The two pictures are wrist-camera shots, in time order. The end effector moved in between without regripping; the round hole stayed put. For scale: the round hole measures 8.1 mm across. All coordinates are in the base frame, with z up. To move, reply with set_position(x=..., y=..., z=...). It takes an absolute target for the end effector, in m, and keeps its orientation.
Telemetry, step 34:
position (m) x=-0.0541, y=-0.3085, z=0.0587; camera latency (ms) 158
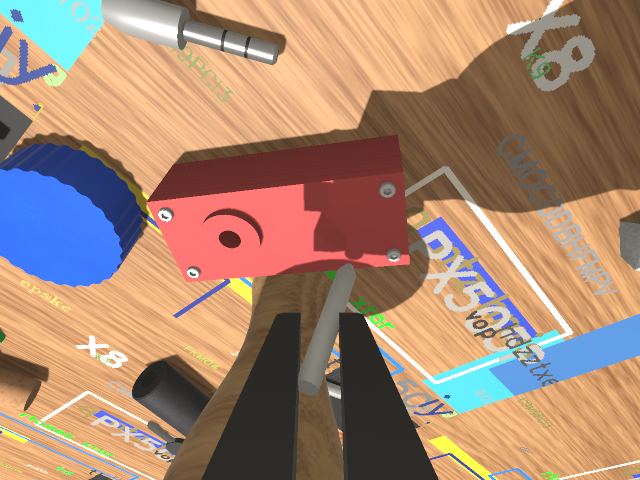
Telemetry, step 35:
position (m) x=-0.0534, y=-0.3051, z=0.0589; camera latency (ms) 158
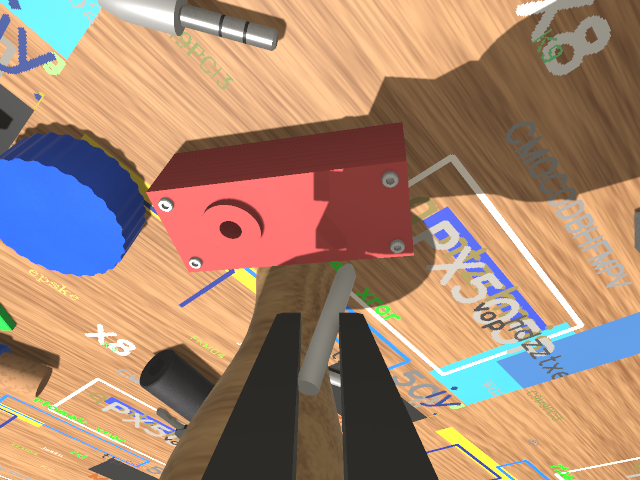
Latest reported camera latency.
158 ms
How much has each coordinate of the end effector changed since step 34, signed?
x=0.0007, y=0.0034, z=0.0002
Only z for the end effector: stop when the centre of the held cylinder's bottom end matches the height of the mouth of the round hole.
set_position(x=-0.0534, y=-0.3051, z=0.0565)
